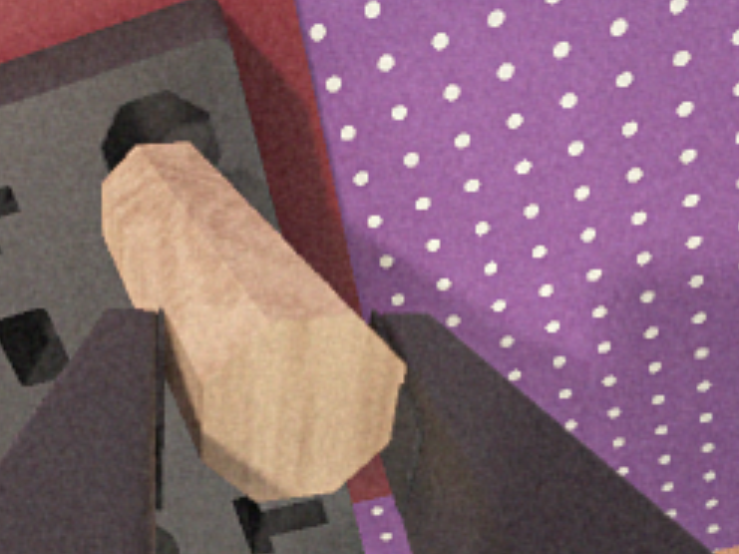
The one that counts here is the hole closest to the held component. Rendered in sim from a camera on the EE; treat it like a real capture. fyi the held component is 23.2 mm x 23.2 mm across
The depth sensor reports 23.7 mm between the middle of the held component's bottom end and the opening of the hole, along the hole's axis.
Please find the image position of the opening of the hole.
[161, 152]
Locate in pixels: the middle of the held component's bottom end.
[162, 205]
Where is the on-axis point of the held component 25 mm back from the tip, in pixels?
[194, 252]
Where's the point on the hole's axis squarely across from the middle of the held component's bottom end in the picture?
[160, 198]
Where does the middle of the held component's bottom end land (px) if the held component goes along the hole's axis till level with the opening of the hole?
[163, 159]
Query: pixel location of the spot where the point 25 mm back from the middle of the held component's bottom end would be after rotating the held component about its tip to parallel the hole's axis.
[162, 268]
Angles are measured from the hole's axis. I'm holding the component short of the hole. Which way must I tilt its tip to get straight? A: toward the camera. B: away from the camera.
A
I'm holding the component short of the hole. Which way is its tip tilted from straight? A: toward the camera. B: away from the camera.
B
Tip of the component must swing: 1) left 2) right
2
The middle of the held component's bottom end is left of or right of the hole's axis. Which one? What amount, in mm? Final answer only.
right, 0.4 mm
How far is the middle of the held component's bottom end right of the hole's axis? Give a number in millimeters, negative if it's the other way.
0.4
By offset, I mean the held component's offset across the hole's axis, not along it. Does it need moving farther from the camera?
No.
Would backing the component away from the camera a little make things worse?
Yes
